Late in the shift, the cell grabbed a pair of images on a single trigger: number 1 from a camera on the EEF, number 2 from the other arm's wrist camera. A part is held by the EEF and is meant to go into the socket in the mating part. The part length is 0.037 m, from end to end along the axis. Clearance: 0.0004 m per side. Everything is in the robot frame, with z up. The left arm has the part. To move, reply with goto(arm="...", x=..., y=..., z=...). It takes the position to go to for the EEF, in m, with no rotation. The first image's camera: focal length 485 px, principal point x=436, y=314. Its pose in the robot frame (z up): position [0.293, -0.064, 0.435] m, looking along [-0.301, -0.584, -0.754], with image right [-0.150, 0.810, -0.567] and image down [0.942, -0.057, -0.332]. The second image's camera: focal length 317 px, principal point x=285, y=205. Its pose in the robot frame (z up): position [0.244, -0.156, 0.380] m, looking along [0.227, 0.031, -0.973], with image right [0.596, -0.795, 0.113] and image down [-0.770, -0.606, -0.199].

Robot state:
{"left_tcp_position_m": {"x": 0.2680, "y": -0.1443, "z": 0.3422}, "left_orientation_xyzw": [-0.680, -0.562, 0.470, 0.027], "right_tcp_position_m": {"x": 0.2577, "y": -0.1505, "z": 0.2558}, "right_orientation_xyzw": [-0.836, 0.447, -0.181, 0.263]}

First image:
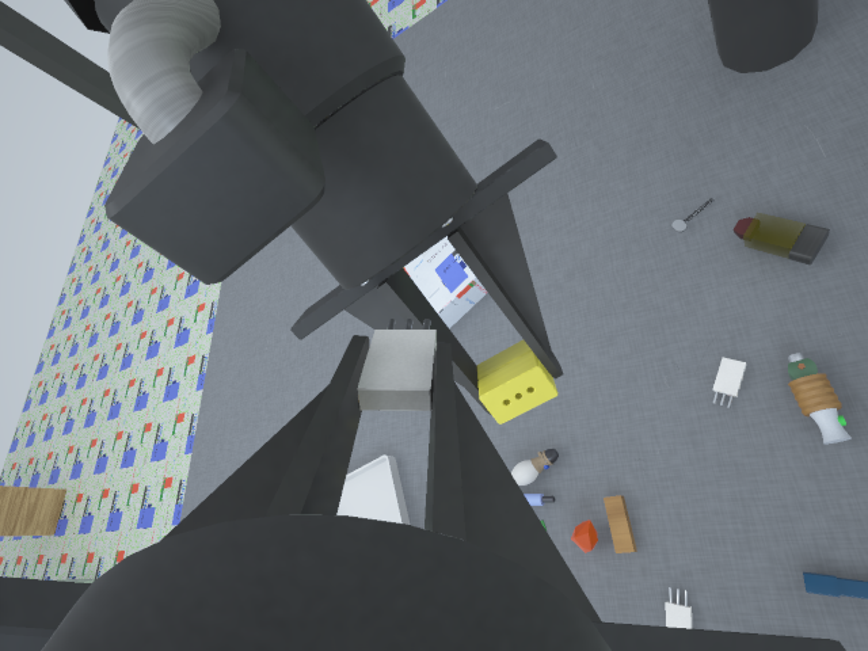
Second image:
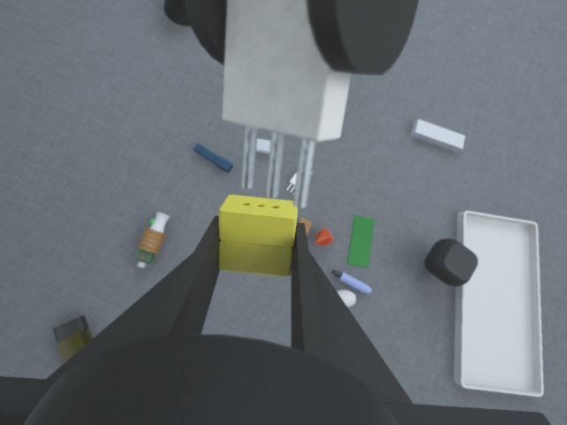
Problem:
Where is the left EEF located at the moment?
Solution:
{"x": 0.2680, "y": -0.1443, "z": 0.3422}

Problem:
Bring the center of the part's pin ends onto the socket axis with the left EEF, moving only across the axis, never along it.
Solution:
goto(arm="left", x=0.2937, y=-0.1265, z=0.2948)

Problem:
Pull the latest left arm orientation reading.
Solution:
[-0.680, -0.562, 0.470, 0.027]

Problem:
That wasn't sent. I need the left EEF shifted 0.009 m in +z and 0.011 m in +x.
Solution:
goto(arm="left", x=0.2790, y=-0.1443, z=0.3512)
